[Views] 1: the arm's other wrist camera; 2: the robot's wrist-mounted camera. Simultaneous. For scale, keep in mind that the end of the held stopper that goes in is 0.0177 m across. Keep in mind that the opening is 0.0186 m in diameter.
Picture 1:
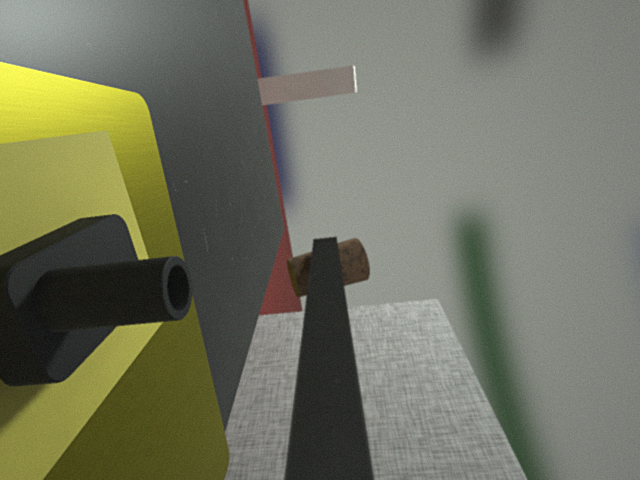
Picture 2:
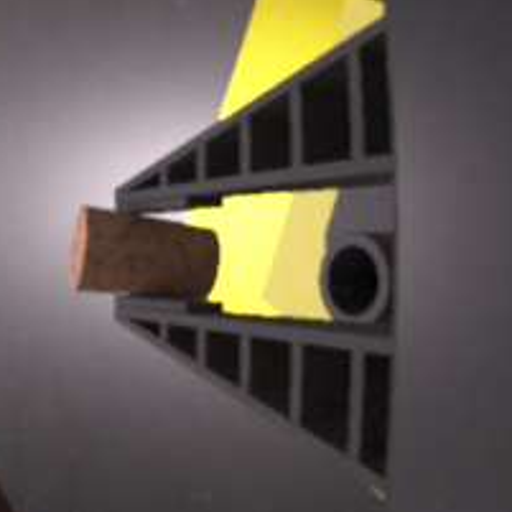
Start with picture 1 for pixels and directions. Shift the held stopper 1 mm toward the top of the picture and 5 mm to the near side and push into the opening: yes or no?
No. Swing the held stopper's back end 10° toward the bottom of the picture and 17° to the near side, pivoting on its leading end. Then make that move, and slide it straight in.
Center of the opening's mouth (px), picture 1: (178, 287)
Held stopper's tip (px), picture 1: (292, 278)
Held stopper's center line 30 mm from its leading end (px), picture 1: (360, 259)
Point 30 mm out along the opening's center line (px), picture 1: (252, 280)
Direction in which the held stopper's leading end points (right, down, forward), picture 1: [-0.94, 0.25, -0.23]
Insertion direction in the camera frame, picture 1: [-0.99, 0.11, 0.07]
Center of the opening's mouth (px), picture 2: (352, 280)
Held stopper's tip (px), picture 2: (209, 263)
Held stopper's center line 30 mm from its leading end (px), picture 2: (78, 248)
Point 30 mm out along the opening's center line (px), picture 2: (266, 283)
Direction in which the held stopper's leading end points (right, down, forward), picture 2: [0.98, 0.11, 0.17]
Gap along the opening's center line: 45 mm
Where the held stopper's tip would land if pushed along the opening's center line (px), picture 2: (344, 262)
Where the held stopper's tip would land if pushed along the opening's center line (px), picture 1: (185, 289)
